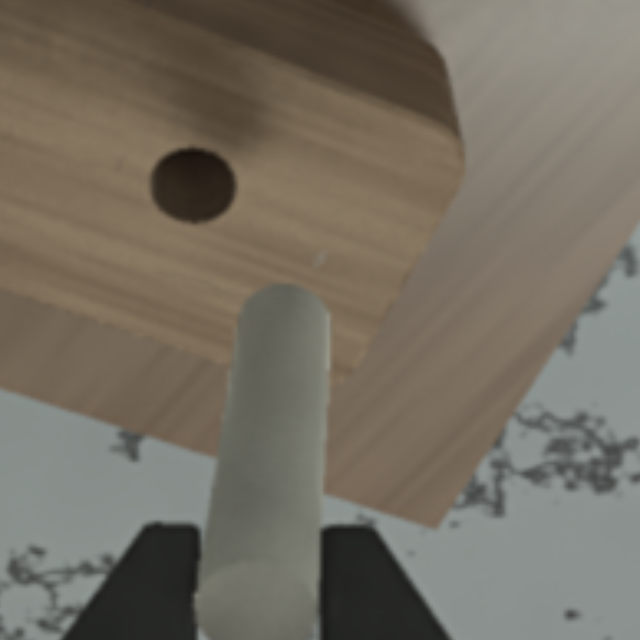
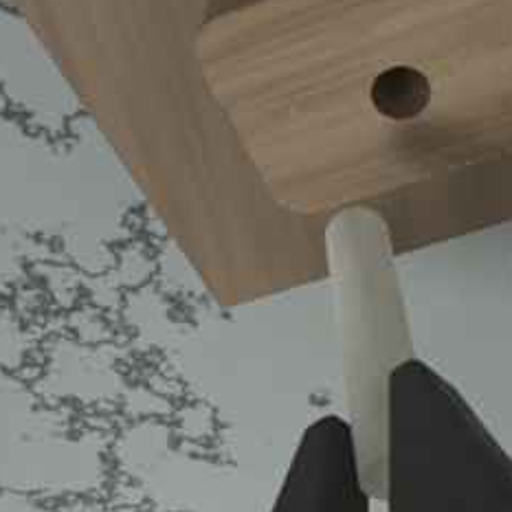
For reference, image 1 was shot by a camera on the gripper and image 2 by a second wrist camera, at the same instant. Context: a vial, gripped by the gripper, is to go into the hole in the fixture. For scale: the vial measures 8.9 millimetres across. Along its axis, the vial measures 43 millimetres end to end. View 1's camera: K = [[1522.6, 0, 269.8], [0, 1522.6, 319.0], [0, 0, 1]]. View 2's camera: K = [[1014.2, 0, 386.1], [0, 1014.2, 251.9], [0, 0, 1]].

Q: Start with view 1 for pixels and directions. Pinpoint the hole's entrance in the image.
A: (193, 186)

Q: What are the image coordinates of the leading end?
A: (284, 320)

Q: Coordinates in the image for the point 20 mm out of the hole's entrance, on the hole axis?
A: (183, 288)

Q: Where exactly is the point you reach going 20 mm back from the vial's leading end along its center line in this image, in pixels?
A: (273, 435)

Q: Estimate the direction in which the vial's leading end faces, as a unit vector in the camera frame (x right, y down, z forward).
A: [0.06, -0.49, 0.87]

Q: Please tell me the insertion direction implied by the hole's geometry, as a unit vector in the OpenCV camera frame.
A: [0.01, -0.58, 0.82]

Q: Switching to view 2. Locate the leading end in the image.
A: (355, 229)

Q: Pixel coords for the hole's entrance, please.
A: (400, 93)

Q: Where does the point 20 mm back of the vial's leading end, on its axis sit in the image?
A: (373, 330)

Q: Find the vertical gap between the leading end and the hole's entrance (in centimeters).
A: 2.53 cm

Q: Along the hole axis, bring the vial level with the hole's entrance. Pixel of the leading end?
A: (355, 131)

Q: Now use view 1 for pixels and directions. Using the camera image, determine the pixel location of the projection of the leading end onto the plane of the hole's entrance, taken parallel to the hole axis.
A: (284, 187)

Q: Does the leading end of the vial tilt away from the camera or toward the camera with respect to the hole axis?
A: away

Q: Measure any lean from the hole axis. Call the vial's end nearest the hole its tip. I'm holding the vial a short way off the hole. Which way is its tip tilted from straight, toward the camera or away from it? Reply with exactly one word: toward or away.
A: away

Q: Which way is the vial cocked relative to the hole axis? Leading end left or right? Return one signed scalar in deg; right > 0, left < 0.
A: 3

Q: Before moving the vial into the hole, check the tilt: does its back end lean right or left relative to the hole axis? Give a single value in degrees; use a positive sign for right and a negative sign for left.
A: -3
